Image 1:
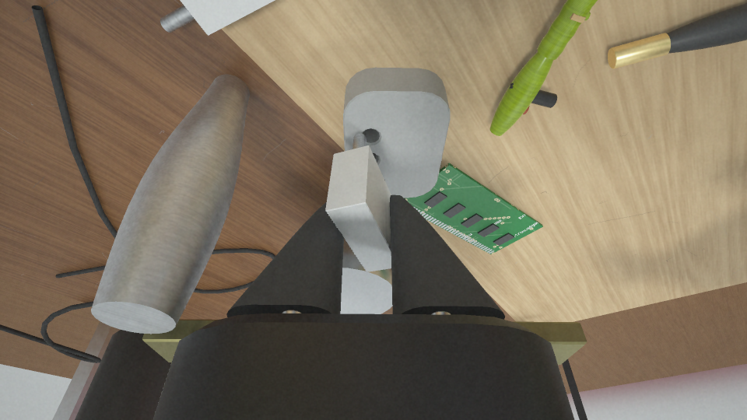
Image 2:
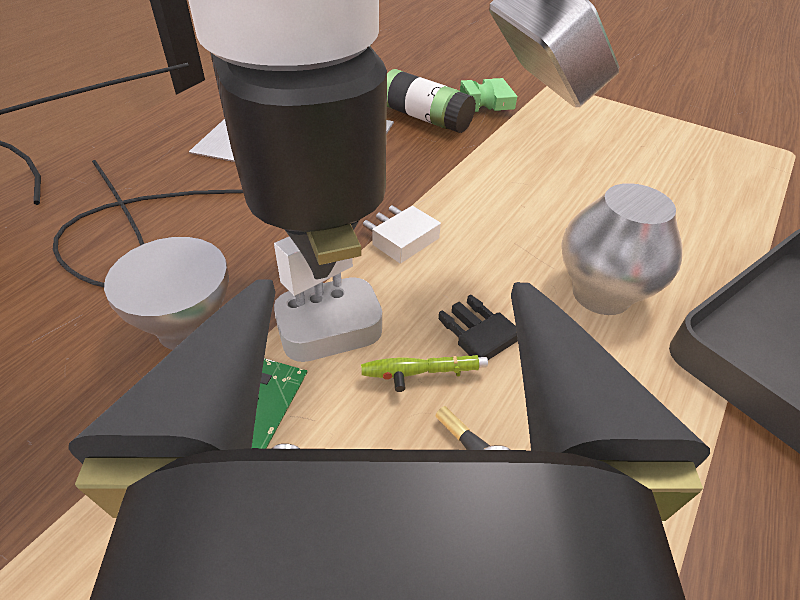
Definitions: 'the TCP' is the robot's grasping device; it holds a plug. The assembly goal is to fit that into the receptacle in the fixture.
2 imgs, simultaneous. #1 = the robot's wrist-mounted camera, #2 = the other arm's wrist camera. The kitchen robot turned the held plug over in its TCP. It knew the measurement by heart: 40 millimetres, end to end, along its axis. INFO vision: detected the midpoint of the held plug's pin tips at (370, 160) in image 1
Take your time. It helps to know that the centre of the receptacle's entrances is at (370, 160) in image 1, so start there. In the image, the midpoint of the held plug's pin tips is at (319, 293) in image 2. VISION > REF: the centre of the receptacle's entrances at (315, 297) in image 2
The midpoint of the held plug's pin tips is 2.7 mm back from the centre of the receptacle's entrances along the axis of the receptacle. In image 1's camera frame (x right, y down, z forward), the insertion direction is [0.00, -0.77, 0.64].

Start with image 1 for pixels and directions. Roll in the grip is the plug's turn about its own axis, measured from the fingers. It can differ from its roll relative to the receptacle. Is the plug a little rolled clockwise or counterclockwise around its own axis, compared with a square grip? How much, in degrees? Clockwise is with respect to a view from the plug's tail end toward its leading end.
counterclockwise, 20°
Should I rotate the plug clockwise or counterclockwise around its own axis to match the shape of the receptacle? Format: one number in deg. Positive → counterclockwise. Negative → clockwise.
-20
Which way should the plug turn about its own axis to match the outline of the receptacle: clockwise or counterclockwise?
clockwise
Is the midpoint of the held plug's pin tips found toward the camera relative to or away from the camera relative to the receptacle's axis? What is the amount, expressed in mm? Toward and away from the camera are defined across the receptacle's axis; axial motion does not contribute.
toward, 2 mm
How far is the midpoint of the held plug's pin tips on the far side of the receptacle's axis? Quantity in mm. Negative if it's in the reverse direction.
-2
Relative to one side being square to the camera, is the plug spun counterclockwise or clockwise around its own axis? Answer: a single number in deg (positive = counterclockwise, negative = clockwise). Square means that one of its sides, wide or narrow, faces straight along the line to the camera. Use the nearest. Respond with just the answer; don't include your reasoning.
22
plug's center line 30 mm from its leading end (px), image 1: (367, 218)
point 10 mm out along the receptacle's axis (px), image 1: (370, 177)
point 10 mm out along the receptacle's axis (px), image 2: (314, 284)
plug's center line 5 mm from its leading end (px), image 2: (318, 286)
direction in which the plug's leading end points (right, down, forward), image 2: [-0.03, 0.72, 0.69]
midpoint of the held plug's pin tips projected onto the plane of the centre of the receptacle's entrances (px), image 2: (319, 296)
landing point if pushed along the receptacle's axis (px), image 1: (370, 156)
